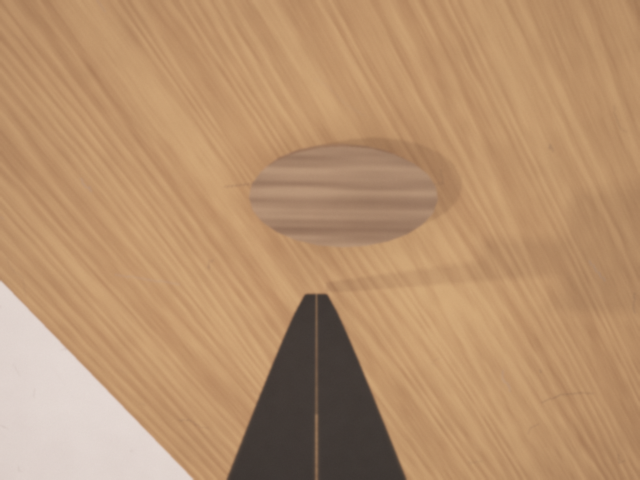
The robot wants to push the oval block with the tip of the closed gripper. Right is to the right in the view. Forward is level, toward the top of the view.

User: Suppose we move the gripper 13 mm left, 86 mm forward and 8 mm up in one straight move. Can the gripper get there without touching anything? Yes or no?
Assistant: No

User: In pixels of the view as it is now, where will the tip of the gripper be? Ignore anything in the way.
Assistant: (278, 78)

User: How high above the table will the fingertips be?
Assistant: 16 mm

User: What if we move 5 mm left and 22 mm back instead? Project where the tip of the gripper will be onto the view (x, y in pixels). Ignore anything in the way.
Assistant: (304, 343)
